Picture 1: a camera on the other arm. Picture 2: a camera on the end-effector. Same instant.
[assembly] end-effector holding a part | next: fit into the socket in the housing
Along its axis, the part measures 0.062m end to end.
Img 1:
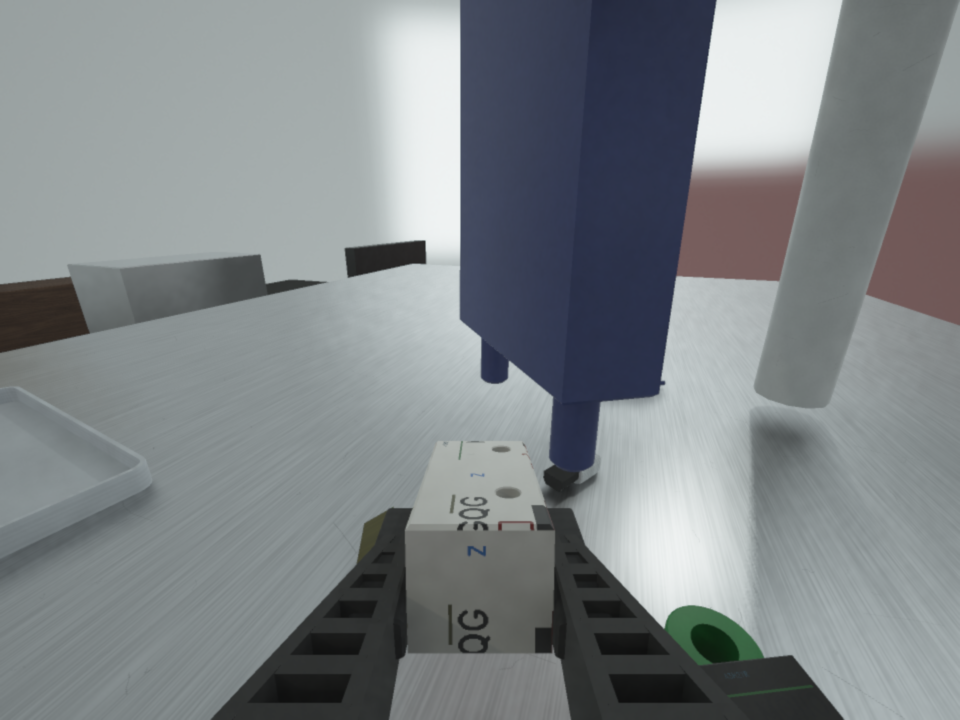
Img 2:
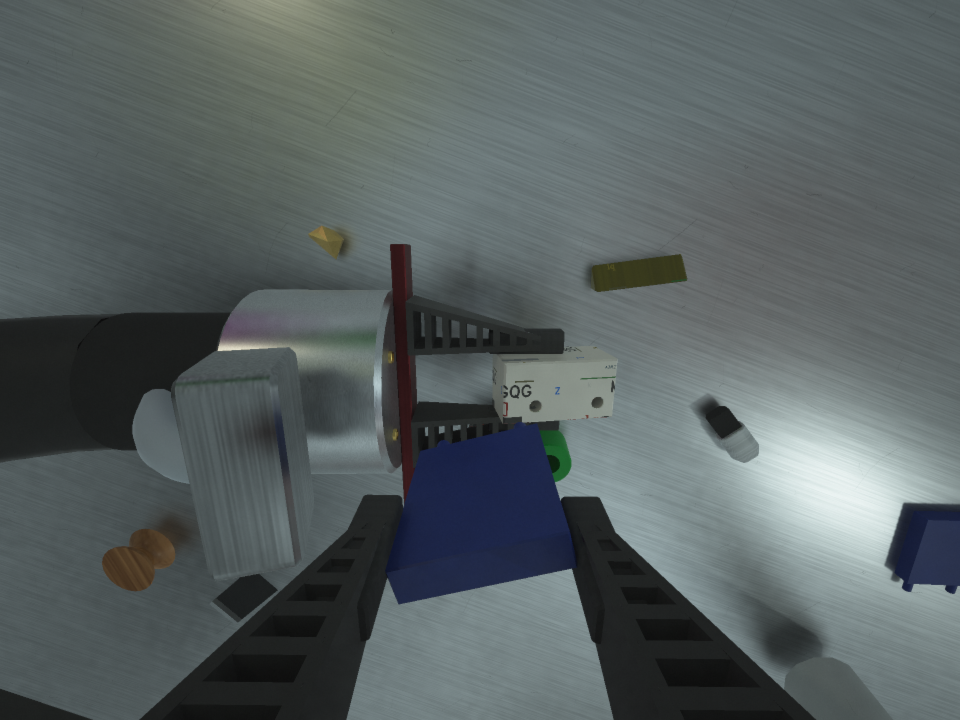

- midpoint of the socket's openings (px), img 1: (504,467)
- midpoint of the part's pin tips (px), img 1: (523,412)
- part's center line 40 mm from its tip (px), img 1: (539,86)
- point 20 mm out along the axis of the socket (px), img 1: (504,389)
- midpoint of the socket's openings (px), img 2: (566,404)
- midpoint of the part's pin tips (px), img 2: (481,436)
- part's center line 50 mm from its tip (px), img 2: (481,532)
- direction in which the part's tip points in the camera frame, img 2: [0.01, -0.28, 0.96]
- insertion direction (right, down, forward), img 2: [-0.16, -0.26, 0.95]
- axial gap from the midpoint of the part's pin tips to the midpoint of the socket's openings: 24 mm
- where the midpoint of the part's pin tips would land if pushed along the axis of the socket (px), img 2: (472,410)
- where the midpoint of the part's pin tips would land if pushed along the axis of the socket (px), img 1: (521,573)
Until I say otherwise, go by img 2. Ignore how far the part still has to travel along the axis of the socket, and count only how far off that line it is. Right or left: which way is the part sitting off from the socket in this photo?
left
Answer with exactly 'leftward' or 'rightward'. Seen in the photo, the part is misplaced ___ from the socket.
leftward
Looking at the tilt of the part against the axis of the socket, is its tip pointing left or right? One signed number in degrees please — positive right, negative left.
10
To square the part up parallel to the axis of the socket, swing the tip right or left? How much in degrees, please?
left, 10°
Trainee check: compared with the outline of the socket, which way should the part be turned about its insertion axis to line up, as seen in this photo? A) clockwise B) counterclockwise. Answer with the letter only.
A
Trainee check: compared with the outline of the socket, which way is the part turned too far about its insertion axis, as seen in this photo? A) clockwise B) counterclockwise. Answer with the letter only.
B
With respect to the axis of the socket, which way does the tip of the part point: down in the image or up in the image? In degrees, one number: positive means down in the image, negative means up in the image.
-1
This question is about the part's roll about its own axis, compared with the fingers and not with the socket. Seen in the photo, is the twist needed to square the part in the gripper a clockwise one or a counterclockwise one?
It's a clockwise twist.
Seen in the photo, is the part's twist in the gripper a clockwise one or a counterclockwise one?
It's a counterclockwise twist.
